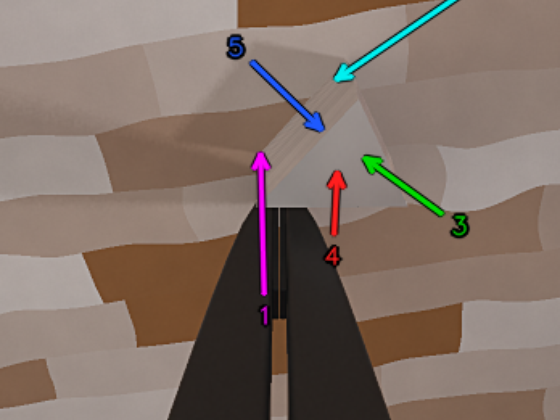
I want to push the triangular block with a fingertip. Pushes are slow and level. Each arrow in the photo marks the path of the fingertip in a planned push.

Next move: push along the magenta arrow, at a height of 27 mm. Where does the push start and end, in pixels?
From (264, 293) to (260, 154)

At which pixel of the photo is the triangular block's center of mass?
(335, 146)

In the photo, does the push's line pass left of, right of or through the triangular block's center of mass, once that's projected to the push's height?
Left of it

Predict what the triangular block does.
It slides, and turns clockwise by about 45° (seen from above).
